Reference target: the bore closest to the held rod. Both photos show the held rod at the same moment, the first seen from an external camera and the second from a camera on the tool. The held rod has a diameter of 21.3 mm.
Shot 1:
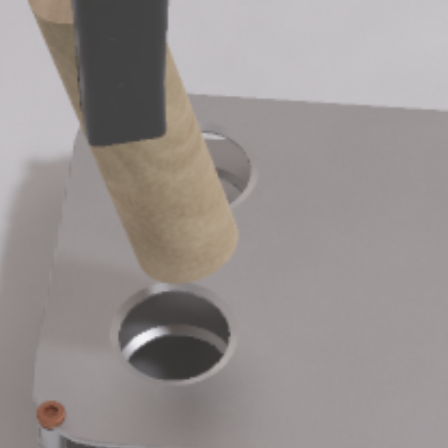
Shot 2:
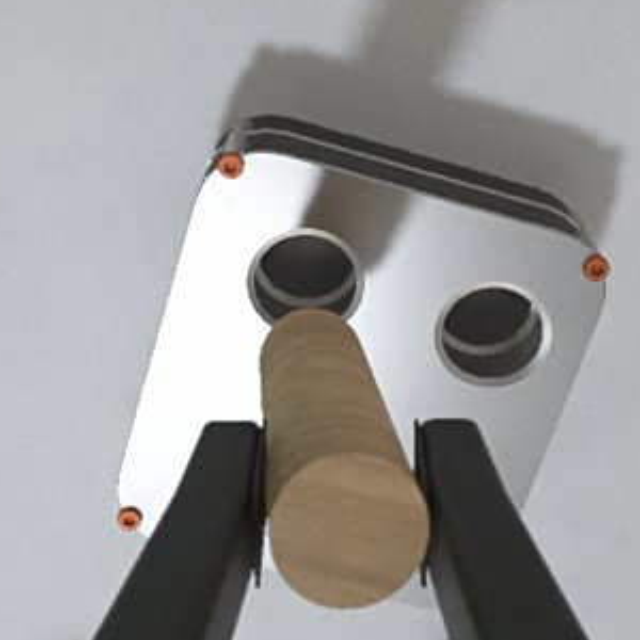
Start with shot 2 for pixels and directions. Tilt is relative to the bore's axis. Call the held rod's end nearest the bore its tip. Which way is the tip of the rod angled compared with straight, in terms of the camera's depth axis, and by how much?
Away from the camera, 12°
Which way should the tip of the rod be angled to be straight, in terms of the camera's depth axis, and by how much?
Toward the camera, 12°
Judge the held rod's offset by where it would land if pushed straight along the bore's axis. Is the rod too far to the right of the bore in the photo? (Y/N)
Y
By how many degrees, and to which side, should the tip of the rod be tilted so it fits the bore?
5° to the right
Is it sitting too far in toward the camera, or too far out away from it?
Too far out away from it
